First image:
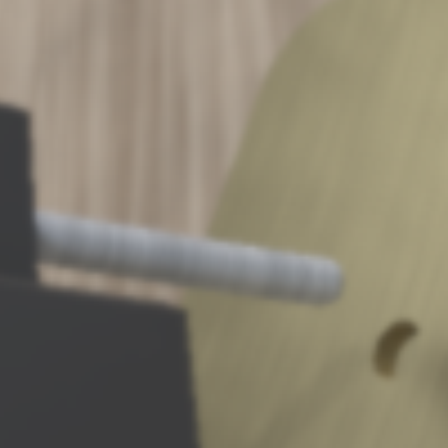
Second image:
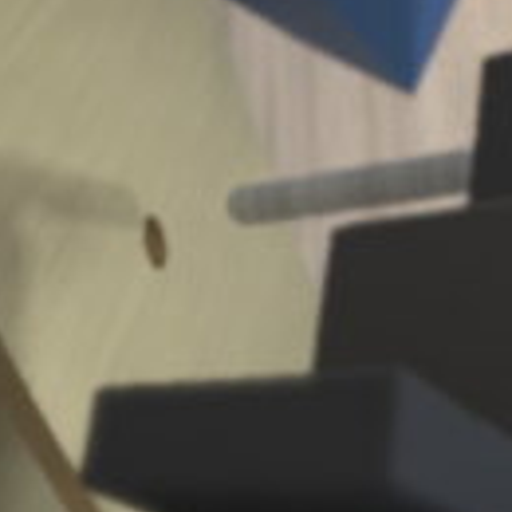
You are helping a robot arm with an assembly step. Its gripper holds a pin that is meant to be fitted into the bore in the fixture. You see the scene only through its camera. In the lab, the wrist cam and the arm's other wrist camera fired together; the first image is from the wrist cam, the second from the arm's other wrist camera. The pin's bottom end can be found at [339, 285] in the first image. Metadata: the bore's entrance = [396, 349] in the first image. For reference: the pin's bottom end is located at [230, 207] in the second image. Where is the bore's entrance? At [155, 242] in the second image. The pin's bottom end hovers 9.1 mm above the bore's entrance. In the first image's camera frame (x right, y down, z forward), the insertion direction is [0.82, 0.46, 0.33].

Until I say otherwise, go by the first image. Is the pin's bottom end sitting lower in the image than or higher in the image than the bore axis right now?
Higher
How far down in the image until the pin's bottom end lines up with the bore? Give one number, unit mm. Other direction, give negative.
+3
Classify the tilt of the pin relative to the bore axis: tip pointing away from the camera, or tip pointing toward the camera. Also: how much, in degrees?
3.4 degrees toward
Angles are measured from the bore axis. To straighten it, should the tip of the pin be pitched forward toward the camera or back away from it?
The tip should be pitched back away from the camera.
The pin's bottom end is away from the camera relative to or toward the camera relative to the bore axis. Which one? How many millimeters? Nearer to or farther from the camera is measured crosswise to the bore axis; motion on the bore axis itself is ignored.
2 mm away
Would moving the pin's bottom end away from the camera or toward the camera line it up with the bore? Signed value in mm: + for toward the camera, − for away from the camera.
+2
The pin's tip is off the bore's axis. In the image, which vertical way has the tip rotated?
Up
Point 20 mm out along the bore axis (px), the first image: [256, 274]
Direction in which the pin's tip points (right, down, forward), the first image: [0.94, 0.20, 0.27]
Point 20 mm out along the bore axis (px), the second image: [318, 215]
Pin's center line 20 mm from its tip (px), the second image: [379, 184]
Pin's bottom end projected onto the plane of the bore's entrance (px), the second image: [158, 219]
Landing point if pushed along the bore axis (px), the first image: [399, 318]
